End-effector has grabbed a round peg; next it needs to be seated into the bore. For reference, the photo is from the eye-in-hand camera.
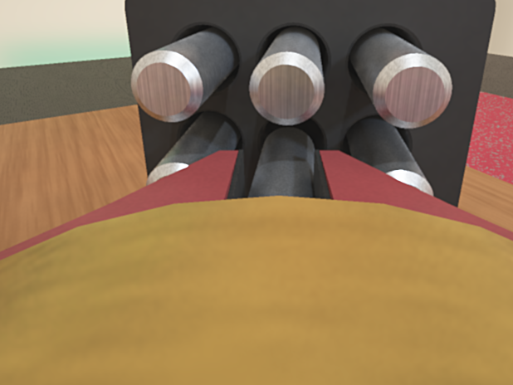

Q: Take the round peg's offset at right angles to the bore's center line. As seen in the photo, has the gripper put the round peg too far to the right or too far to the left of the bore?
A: It has put it too far to the left.
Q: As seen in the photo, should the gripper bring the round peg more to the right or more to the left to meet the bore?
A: It should bring it more to the right.
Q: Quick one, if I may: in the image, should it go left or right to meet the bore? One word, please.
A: right
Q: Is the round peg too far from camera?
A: Yes
